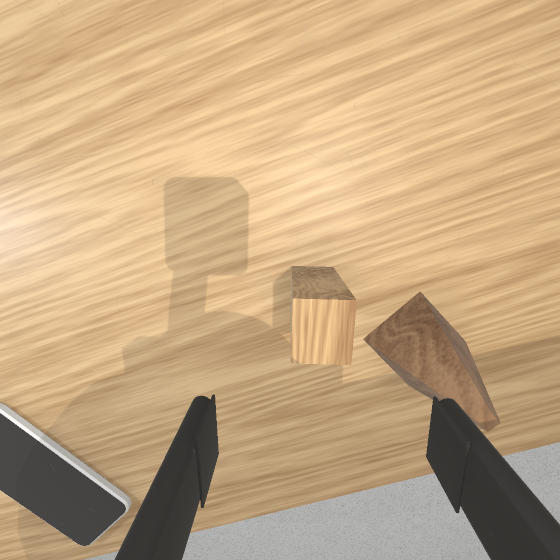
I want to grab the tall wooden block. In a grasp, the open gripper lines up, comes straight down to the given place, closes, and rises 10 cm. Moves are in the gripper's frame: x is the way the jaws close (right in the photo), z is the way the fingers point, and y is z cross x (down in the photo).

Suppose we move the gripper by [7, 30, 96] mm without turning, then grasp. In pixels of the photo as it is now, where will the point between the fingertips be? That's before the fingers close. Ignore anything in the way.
[317, 362]

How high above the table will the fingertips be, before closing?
57 mm

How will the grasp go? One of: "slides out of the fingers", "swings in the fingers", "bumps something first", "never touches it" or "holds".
never touches it
